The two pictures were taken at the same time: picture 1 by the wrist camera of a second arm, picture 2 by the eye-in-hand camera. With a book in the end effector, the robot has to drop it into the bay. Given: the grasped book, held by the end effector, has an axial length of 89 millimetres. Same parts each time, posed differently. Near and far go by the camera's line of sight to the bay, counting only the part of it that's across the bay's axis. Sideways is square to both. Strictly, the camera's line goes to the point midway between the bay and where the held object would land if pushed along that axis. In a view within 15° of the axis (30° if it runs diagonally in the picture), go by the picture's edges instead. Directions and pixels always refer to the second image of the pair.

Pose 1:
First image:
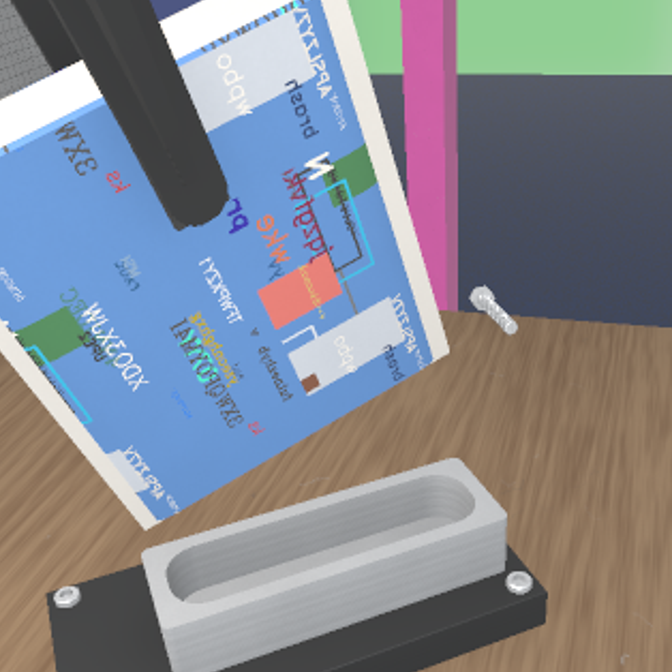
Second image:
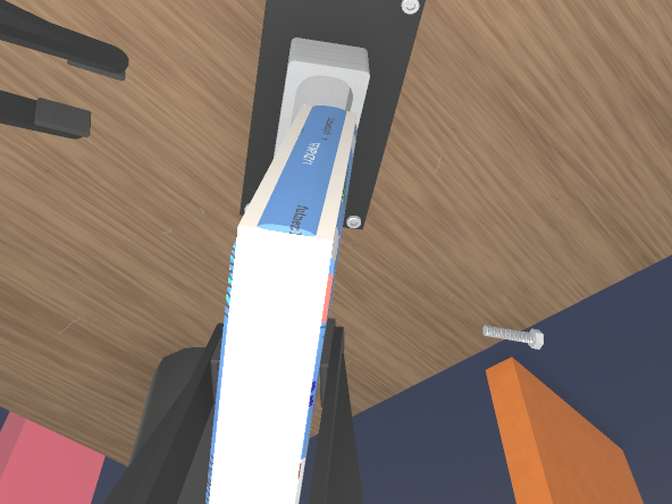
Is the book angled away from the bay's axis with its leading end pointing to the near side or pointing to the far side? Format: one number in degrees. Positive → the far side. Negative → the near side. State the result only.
18
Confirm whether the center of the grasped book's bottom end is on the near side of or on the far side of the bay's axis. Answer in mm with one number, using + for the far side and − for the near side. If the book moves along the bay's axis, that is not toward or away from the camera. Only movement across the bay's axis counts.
-6
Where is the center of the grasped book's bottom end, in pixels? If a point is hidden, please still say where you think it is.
(314, 217)
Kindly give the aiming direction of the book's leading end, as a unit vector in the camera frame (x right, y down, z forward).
[0.06, -0.24, 0.97]

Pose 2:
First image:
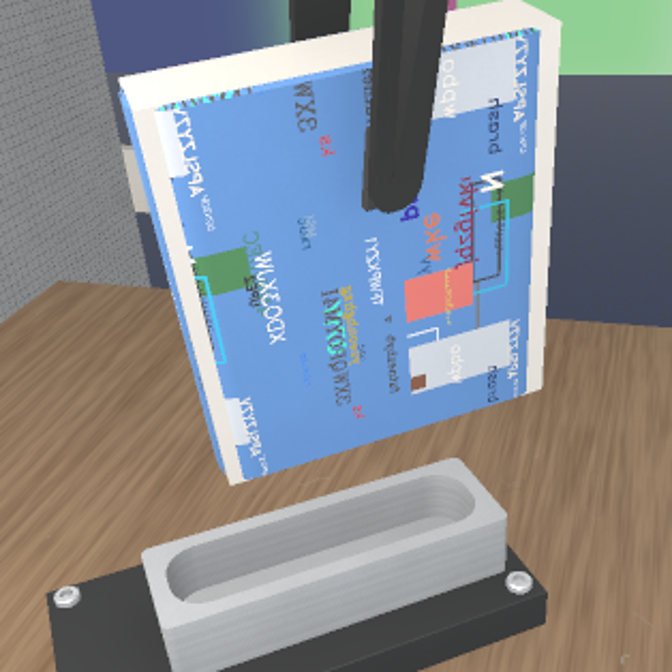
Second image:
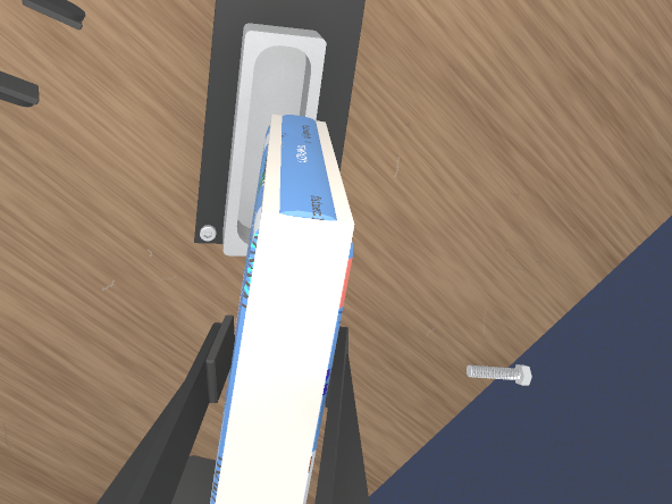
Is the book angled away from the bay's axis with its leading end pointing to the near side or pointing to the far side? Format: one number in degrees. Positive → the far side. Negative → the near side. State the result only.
6
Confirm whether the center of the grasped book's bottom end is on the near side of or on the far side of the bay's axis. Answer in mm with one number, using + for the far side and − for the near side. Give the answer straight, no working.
17
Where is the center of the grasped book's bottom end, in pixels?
(280, 228)
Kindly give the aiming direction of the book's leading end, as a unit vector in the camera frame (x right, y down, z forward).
[-0.10, -0.18, 0.98]

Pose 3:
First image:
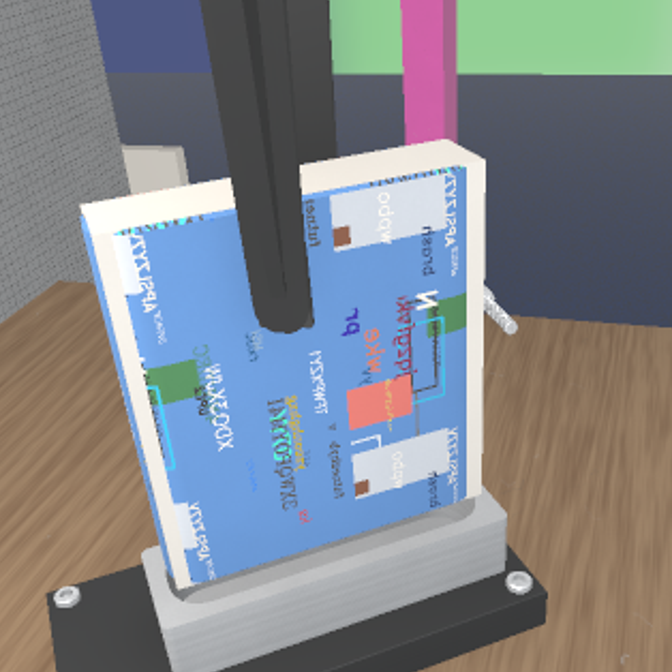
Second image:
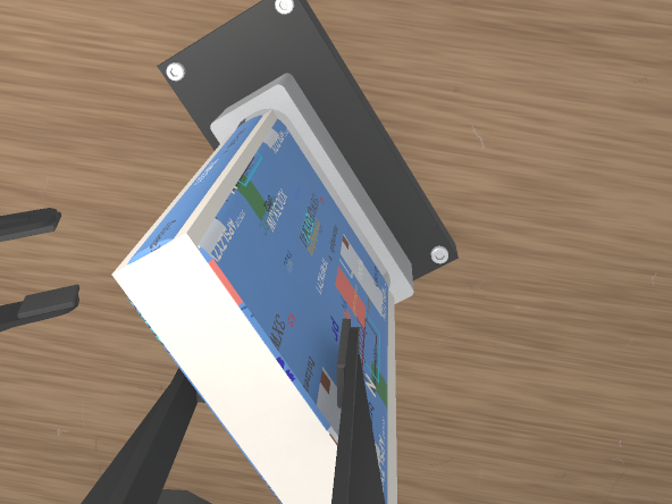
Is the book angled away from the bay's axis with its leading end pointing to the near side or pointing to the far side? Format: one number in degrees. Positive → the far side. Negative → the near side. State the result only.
0
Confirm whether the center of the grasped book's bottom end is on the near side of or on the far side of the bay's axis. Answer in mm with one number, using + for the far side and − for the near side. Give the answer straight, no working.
0
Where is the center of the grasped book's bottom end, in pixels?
(312, 217)
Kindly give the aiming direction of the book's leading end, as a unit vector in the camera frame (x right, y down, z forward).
[0.06, -0.24, 0.97]

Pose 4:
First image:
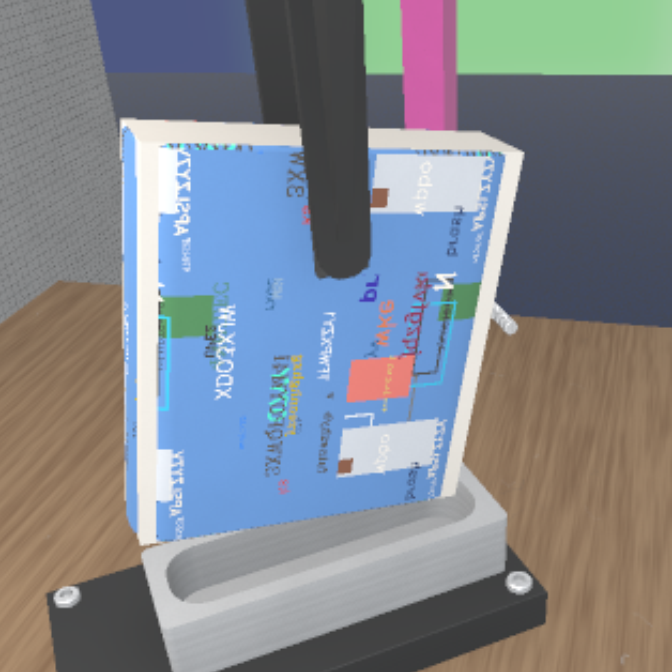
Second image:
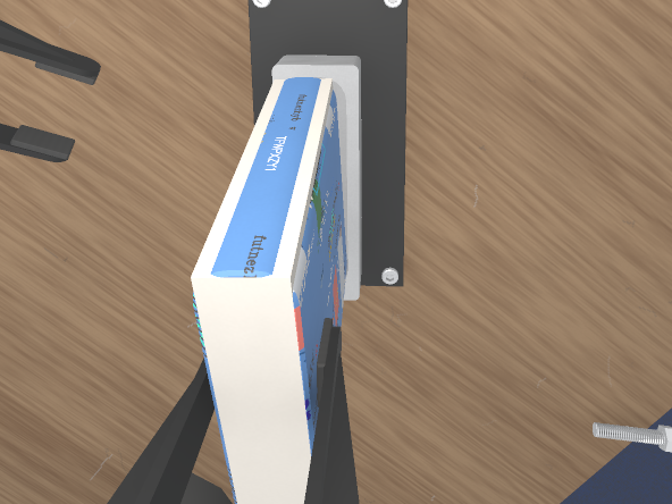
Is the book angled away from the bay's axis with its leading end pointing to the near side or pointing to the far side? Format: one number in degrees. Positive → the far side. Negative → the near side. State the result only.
-11
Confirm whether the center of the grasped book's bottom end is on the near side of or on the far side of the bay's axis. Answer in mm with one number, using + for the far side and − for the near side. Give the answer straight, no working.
-7
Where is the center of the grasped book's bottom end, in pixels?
(312, 186)
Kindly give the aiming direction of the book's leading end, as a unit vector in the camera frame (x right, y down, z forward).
[0.06, -0.43, 0.90]

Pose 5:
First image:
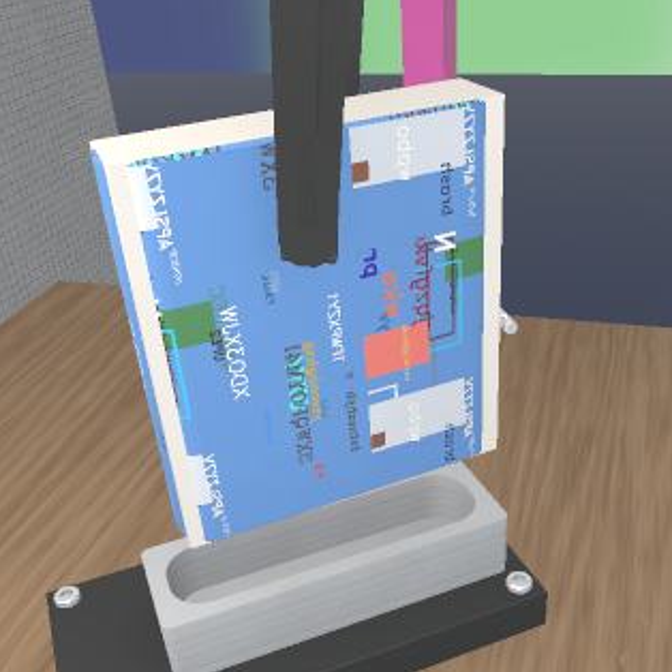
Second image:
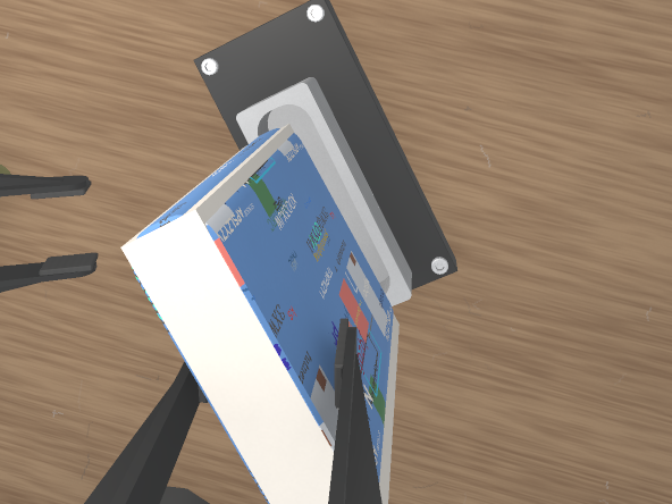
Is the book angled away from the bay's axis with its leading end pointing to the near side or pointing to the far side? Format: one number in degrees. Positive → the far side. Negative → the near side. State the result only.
0
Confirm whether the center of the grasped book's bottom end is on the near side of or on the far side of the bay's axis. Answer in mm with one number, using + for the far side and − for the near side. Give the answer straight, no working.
3
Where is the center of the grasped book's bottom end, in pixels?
(321, 235)
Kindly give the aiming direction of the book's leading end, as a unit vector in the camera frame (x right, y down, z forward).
[0.11, -0.15, 0.98]
